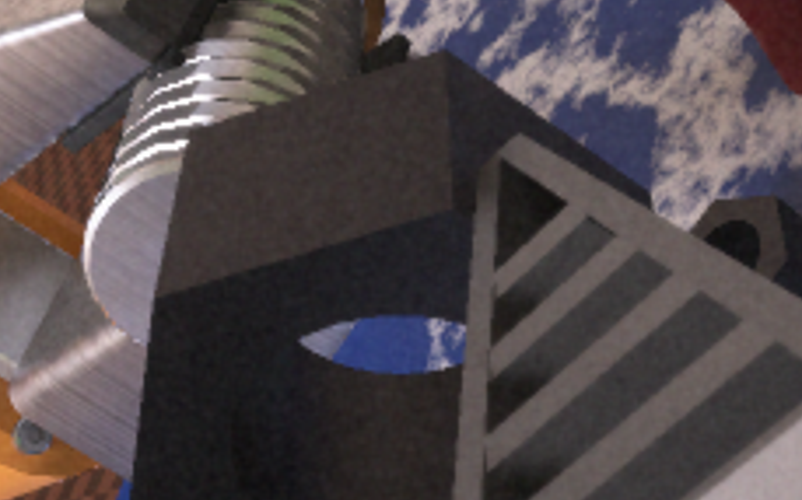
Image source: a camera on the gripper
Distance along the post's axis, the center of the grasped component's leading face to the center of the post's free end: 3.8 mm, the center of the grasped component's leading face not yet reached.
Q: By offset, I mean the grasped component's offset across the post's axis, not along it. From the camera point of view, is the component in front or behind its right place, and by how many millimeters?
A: In front, 6 mm

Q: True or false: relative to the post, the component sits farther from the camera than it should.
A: False

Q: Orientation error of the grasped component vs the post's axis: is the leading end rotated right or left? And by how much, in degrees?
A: left, 2 deg

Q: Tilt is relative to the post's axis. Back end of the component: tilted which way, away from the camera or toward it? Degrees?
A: Away from the camera, 2°

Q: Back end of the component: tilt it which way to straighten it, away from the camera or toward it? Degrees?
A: Toward the camera, 2°

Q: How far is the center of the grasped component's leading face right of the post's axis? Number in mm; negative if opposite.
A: 14

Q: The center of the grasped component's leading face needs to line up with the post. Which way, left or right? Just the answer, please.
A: left
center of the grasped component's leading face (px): [400, 263]
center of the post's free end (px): [209, 270]
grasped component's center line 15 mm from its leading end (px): [399, 421]
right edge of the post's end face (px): [329, 286]
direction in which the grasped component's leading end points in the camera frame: [0.00, -0.45, 0.89]
